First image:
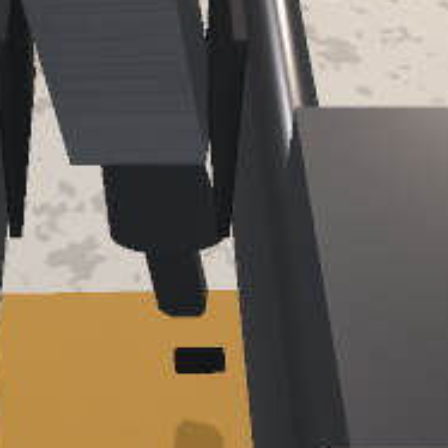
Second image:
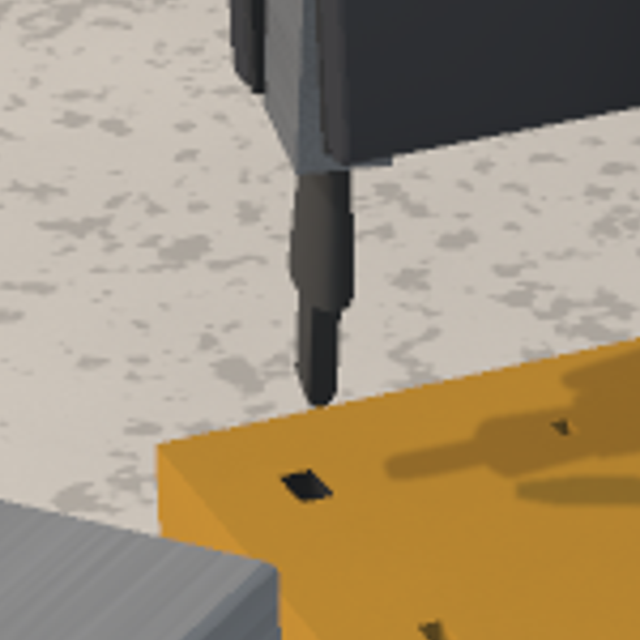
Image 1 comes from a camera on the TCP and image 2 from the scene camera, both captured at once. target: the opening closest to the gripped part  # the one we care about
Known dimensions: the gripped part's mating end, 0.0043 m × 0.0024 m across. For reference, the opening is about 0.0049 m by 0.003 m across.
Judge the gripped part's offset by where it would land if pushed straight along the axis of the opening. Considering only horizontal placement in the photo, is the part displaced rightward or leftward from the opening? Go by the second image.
It's displaced rightward.
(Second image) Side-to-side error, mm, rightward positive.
0.9 mm
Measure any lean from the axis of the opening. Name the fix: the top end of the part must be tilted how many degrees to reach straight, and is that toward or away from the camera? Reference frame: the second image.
7 degrees away from the camera
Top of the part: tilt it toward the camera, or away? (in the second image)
Away
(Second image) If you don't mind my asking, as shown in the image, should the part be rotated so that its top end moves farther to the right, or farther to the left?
Its top end should move 4° farther to the left.
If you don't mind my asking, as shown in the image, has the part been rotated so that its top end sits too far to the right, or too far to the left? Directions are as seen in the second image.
Its top end sits 4° too far to the right.
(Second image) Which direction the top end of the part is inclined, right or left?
It is inclined to the right.
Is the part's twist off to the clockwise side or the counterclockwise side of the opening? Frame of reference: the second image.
clockwise
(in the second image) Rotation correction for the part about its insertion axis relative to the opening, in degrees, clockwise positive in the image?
-9
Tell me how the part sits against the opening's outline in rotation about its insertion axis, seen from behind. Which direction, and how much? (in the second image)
Clockwise, 9 degrees
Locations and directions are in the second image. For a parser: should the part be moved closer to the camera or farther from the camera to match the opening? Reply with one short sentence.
It should be moved farther from the camera.
